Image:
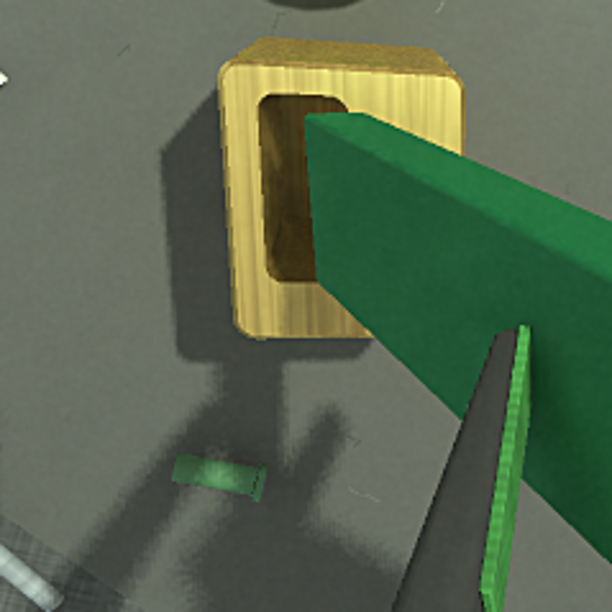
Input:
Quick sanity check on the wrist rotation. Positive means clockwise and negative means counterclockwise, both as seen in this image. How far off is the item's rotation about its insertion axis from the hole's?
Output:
-3°
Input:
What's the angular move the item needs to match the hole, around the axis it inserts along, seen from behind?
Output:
3 degrees clockwise
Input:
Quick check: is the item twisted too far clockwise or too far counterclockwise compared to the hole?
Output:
counterclockwise
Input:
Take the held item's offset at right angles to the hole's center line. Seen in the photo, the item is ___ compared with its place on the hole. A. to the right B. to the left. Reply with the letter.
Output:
A
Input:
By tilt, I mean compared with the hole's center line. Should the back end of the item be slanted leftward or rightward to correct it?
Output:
It should be slanted leftward.
